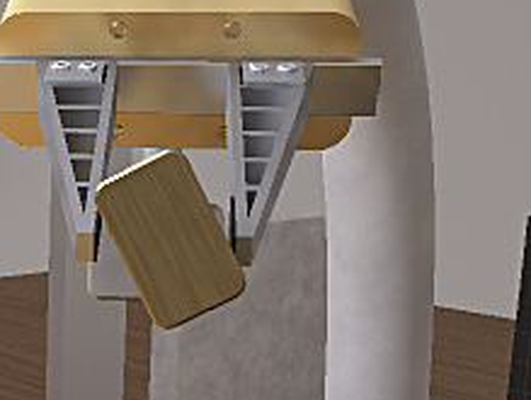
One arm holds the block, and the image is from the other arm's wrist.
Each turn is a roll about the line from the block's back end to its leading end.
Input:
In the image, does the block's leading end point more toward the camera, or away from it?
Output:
Toward
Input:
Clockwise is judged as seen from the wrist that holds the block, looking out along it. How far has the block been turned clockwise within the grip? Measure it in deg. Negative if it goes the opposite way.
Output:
+29
